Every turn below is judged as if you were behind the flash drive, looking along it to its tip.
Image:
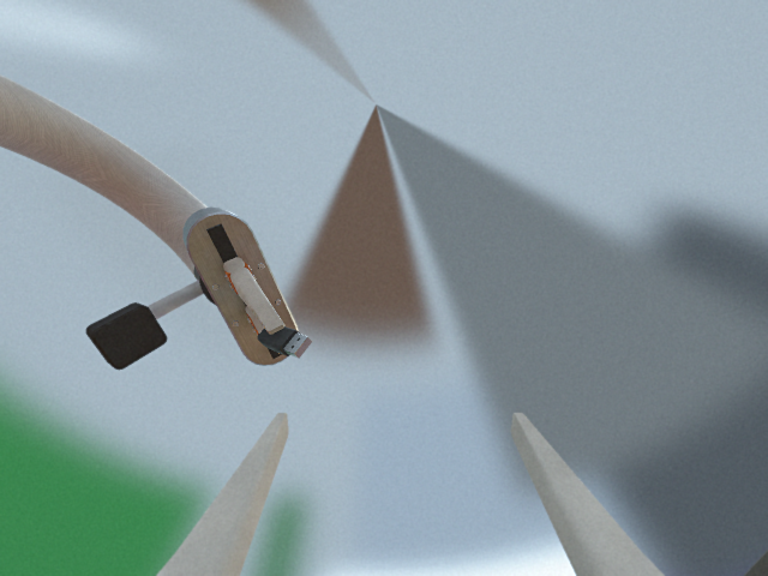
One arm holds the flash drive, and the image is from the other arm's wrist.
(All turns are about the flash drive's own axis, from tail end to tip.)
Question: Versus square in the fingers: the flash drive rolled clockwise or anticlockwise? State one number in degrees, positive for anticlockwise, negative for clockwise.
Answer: -17
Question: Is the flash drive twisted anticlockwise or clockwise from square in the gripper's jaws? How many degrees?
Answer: Clockwise, 17°
